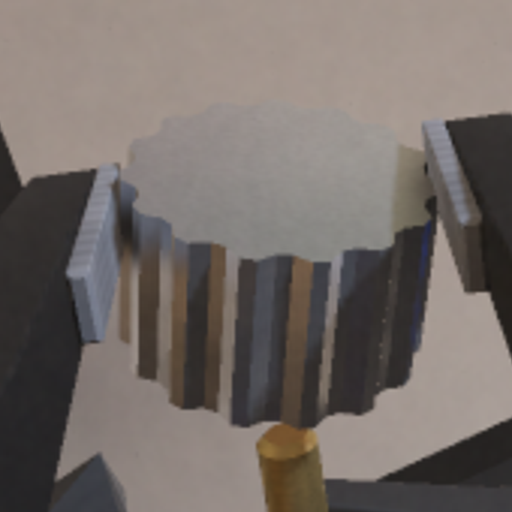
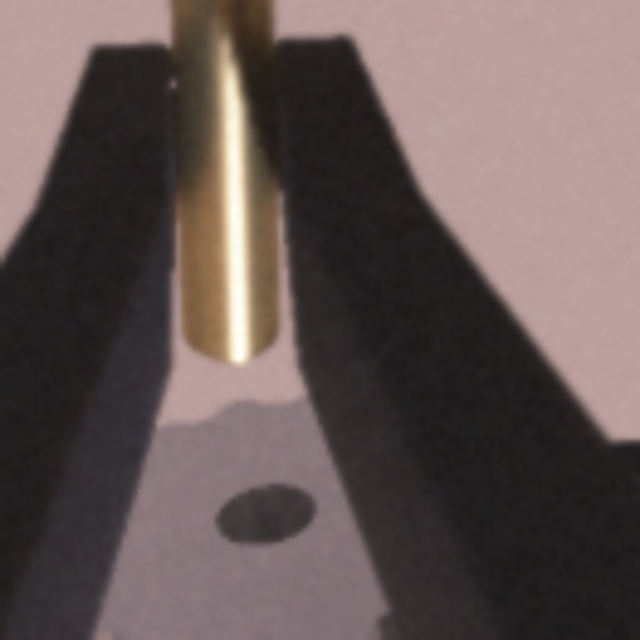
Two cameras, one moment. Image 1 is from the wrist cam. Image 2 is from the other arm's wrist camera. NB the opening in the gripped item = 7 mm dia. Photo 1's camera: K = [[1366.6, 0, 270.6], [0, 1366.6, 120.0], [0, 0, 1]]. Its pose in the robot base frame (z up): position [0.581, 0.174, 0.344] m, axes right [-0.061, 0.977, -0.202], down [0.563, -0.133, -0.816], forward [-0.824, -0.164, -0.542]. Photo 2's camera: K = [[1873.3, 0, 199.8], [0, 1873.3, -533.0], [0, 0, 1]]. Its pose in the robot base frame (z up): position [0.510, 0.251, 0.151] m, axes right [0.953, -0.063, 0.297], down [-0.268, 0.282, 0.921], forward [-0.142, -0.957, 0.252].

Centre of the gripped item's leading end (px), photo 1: [269, 329]
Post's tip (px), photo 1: [285, 433]
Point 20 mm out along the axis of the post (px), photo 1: [259, 264]
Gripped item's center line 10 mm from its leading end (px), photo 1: [275, 248]
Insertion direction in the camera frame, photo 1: [0.14, 0.94, 0.31]
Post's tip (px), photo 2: [231, 338]
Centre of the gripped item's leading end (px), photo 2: [266, 514]
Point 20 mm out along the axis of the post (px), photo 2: [238, 586]
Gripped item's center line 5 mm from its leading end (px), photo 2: [277, 585]
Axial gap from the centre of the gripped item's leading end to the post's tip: 13.6 mm
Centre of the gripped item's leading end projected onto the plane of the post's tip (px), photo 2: [262, 344]
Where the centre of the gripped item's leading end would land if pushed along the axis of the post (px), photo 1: [287, 443]
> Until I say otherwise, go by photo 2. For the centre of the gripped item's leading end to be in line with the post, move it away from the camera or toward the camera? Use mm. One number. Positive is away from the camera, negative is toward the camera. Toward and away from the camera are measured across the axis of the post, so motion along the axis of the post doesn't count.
0.6
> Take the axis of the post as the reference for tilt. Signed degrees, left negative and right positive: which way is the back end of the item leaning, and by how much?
+8°
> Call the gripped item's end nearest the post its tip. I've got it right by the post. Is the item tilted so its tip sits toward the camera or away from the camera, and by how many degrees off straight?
Tip away from the camera, 13°
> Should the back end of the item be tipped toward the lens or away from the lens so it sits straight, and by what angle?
Away from the lens, 13°
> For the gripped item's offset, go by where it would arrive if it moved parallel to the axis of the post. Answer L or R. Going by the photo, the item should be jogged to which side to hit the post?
L
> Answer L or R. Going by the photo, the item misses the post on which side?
R
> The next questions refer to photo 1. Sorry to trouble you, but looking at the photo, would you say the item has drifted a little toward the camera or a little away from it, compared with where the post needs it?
toward
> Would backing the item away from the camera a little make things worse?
No
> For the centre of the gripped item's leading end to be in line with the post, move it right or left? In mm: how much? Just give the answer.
0.0 mm
